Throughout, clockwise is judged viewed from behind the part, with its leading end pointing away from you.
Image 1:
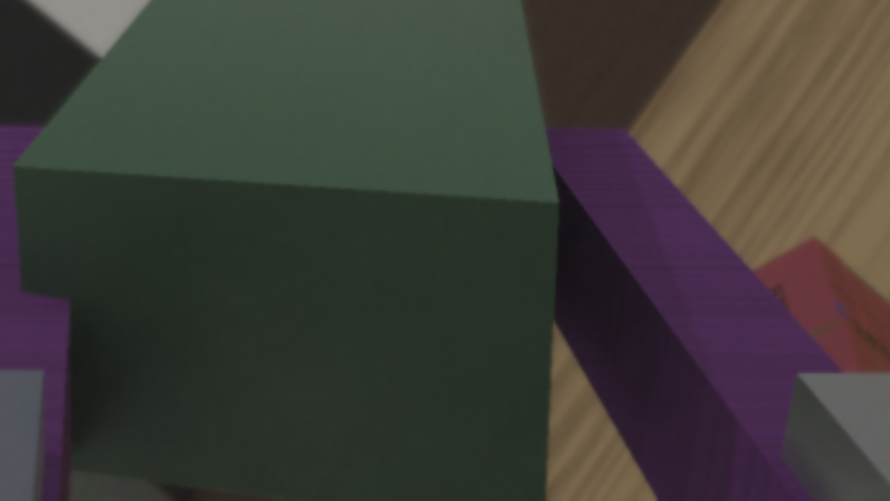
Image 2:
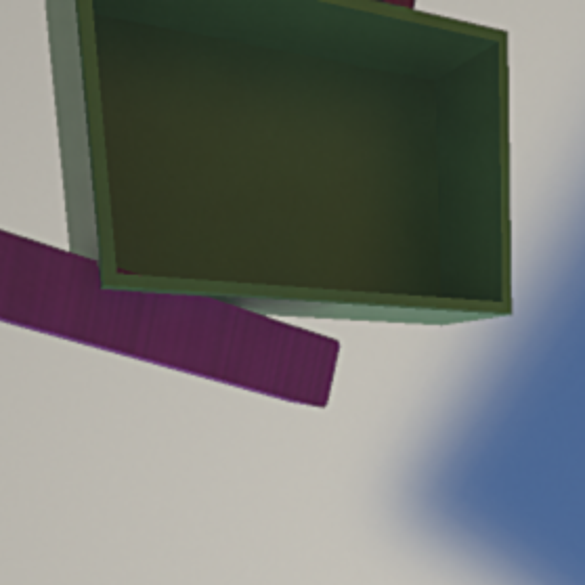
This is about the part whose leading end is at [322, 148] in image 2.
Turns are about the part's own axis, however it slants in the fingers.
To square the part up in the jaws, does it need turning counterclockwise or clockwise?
Counterclockwise
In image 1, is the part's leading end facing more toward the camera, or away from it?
Away
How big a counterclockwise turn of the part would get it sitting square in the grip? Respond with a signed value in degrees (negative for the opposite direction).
15
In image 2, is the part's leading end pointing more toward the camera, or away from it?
Toward
